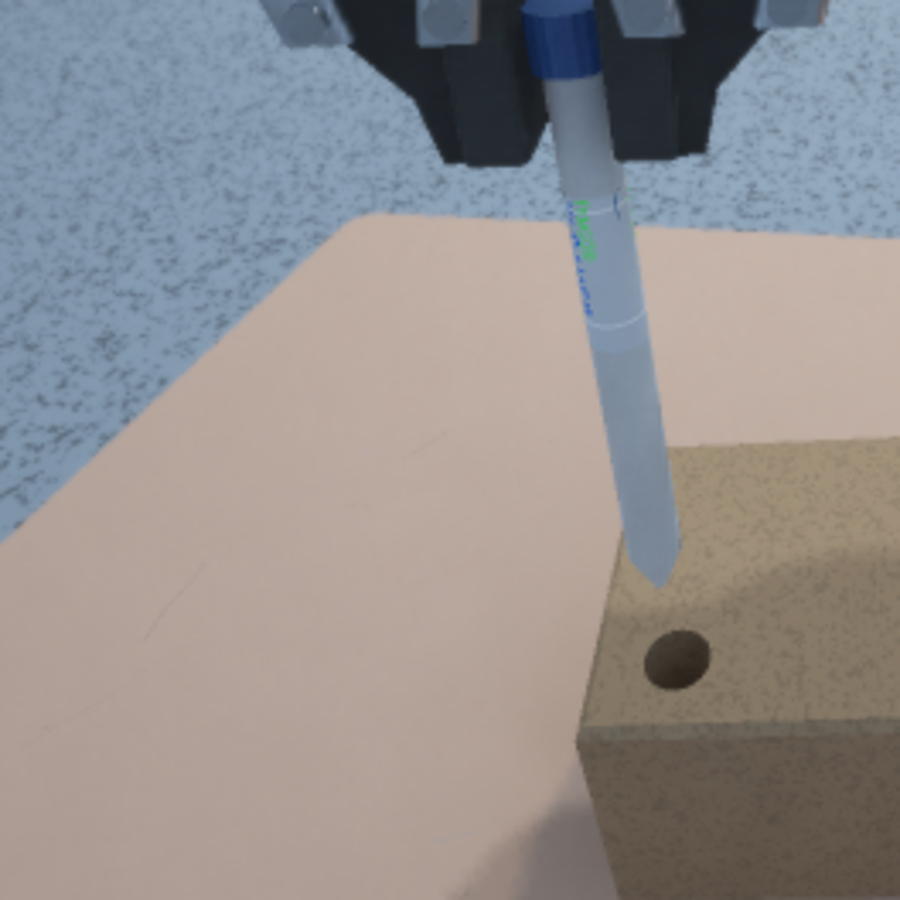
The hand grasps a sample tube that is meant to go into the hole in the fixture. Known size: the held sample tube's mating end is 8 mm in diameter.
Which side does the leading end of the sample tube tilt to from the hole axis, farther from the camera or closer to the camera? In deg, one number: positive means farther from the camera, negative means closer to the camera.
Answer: -1
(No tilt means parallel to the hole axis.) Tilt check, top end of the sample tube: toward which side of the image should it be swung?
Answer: Left
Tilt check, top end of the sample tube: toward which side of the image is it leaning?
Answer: Right
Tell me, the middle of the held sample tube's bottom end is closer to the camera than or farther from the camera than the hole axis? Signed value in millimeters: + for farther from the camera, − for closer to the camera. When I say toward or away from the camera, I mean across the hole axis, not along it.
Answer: 1
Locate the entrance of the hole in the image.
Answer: (677, 659)
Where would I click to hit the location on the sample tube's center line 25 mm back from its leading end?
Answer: (639, 454)
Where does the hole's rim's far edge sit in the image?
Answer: (671, 631)
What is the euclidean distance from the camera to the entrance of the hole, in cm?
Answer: 19.1 cm
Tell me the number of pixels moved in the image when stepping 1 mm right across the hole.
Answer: 6.6
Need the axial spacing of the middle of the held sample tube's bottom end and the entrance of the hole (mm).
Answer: 16
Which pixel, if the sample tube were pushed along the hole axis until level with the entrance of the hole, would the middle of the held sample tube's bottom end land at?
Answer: (675, 654)
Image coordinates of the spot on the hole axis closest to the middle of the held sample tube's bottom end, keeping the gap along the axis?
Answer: (662, 586)
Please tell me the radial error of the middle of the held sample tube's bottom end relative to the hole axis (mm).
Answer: 1
